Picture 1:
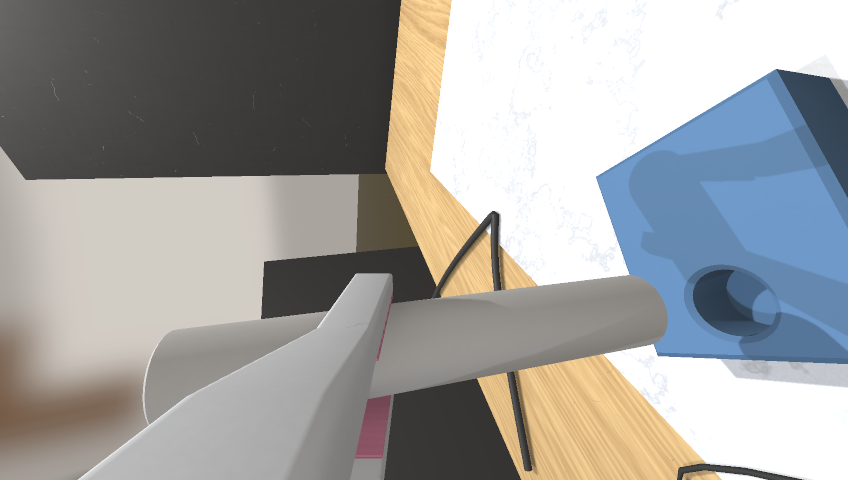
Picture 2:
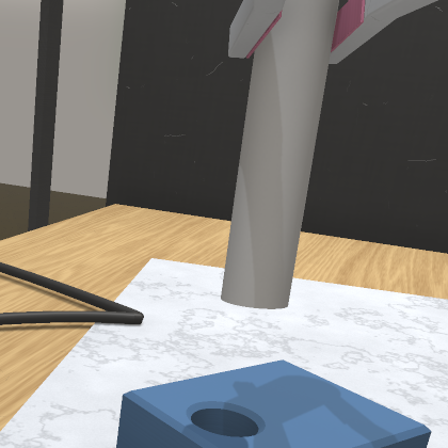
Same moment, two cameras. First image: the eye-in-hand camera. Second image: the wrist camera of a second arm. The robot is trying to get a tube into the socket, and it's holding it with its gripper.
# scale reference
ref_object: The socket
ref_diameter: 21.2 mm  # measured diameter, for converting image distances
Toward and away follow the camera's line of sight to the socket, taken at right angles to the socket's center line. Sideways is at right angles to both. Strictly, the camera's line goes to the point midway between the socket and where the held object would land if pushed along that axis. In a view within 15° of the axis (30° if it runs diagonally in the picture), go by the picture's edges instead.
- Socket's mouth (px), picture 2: (225, 418)
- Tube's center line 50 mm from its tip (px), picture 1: (470, 334)
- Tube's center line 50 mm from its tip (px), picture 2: (280, 127)
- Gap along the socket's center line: 38 mm
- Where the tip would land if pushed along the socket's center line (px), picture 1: (717, 290)
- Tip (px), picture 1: (633, 309)
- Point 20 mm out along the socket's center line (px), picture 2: (236, 360)

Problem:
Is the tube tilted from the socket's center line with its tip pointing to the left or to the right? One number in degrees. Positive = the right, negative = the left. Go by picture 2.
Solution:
+2

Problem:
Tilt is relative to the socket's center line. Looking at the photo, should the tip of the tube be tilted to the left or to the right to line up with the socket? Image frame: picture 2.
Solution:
To the left.
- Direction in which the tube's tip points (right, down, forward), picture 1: [0.97, -0.07, 0.25]

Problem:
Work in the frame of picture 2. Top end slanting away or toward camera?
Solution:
away

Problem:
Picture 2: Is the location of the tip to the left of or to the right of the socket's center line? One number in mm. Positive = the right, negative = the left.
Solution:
+2

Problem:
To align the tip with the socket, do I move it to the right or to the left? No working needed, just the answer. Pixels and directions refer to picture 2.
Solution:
Left

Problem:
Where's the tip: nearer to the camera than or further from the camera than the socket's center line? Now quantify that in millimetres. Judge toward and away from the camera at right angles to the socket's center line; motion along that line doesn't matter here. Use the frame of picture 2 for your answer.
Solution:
Further, 4 mm

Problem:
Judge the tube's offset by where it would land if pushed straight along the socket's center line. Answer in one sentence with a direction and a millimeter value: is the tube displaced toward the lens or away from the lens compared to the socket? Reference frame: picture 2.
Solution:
It is displaced 4 mm away from the lens.
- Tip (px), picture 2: (253, 301)
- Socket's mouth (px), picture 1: (726, 303)
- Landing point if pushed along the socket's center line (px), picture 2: (232, 414)
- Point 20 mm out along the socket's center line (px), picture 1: (685, 313)

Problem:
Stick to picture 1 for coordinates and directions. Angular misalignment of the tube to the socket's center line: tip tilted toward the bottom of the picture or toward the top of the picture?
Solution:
Down

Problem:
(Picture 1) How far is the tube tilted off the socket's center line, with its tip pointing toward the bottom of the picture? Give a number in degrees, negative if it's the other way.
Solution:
+3
